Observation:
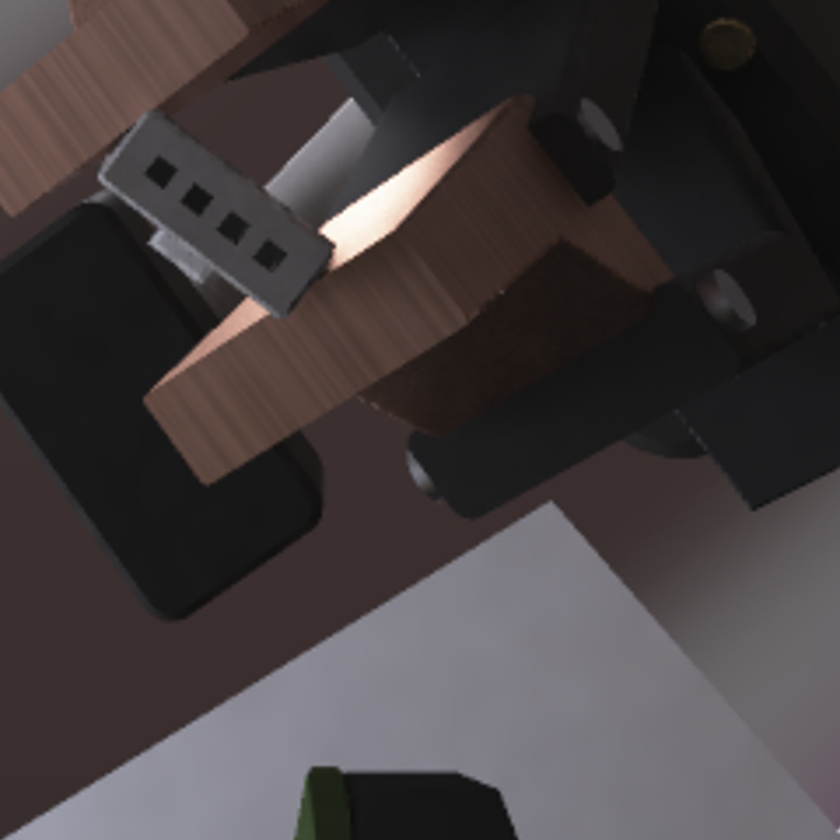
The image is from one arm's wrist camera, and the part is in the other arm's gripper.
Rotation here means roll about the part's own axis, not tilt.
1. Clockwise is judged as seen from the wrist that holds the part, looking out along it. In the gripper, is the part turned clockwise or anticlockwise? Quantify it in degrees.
16° clockwise

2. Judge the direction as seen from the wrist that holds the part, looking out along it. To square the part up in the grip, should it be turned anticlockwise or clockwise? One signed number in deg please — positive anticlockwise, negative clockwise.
16

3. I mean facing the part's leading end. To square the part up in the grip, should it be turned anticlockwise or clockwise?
Clockwise
